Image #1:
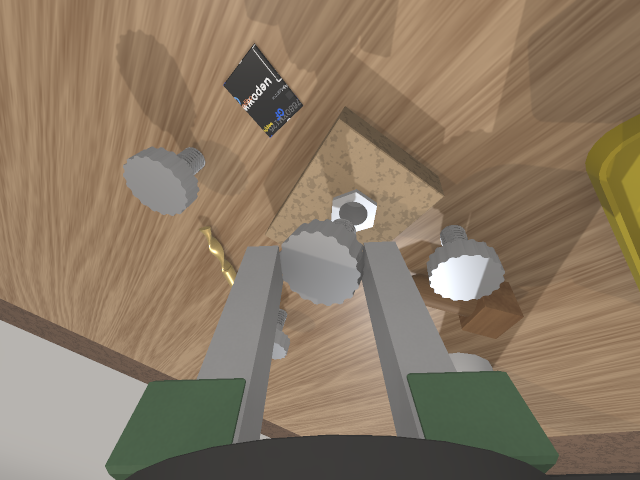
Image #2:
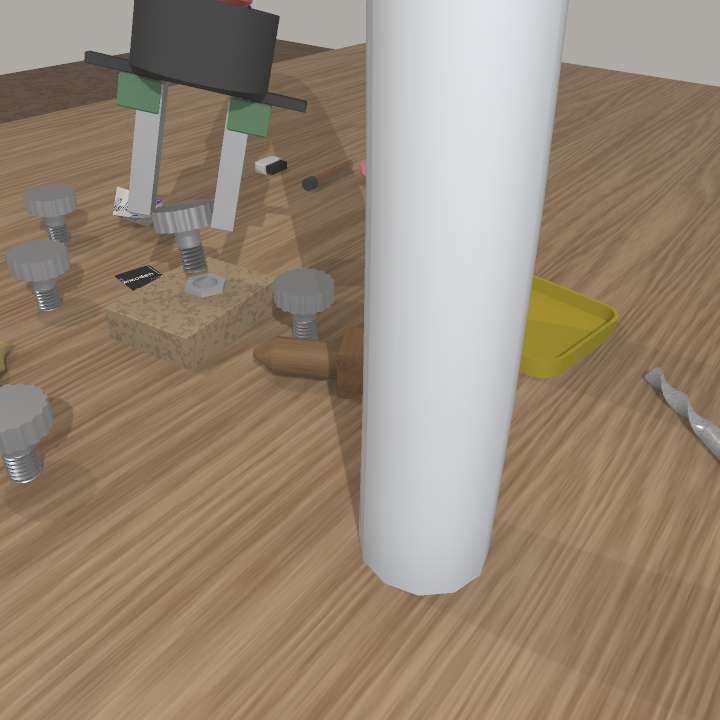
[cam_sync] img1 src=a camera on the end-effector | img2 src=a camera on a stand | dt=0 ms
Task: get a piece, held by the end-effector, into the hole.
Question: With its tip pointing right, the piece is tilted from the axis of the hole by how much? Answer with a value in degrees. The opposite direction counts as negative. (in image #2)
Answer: +6.5
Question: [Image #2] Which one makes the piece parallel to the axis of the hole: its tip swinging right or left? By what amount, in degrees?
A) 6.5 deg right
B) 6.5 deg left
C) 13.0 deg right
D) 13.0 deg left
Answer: B
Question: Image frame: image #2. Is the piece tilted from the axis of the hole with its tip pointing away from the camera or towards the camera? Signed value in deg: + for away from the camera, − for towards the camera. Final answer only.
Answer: -13.2
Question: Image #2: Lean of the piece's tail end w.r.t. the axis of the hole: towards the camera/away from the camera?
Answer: away
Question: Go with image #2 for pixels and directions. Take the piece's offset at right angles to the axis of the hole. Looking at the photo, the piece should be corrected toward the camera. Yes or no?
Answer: No
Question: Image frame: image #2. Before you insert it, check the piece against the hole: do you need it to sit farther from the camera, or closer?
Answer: Farther
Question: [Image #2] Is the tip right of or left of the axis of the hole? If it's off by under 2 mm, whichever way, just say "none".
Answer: left
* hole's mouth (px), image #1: (353, 214)
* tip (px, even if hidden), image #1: (342, 230)
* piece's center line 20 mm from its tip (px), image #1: (332, 247)
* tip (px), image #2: (195, 270)
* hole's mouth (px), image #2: (205, 282)
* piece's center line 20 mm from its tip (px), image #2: (188, 240)
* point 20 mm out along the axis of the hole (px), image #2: (202, 255)
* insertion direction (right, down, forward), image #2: [-0.02, 0.83, 0.56]
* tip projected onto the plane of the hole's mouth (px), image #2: (197, 285)
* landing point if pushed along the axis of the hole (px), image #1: (345, 219)
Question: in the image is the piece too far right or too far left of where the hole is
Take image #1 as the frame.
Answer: too far left
